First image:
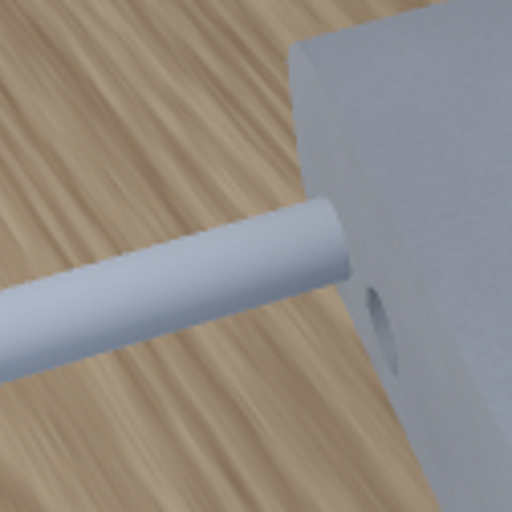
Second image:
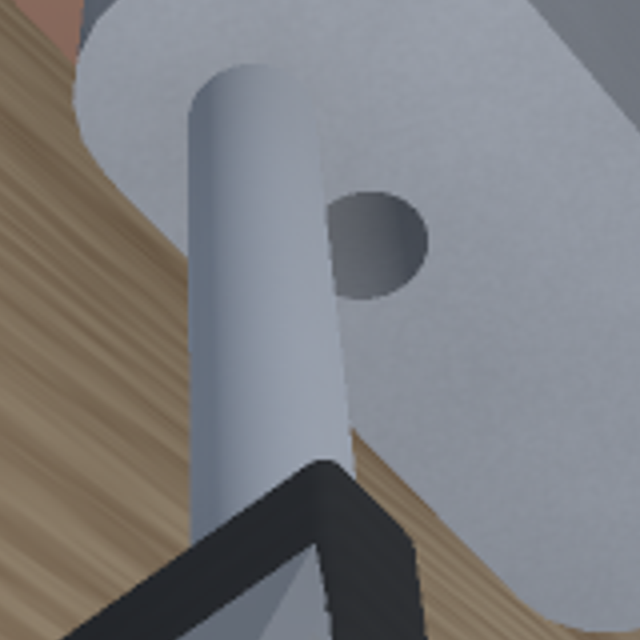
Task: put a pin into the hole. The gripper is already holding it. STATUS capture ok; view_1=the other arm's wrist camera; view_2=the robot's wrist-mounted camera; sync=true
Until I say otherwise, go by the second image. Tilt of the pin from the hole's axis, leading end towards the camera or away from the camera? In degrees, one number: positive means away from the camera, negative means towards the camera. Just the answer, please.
0

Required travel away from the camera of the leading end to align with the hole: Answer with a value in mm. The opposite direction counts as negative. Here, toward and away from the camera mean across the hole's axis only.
12.4

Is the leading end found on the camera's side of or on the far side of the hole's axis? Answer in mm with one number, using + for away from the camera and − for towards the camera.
-12.4

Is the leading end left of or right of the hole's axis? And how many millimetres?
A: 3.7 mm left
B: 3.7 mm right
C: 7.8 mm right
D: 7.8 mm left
D

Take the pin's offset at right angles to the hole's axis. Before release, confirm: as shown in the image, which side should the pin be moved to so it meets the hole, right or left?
Right
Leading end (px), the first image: x=336, y=237
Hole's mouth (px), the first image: x=382, y=331
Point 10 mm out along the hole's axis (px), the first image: x=291, y=358
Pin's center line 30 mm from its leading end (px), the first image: x=68, y=317
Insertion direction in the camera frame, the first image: [0.94, -0.29, 0.17]
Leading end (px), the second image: x=251, y=119
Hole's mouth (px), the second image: x=366, y=246
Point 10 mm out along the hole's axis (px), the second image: x=376, y=327
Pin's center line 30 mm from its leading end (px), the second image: x=266, y=380
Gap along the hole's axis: 0.2 mm
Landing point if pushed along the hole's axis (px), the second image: x=251, y=118
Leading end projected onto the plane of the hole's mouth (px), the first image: x=338, y=237

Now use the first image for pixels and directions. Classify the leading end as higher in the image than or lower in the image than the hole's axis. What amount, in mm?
Higher, 10.9 mm
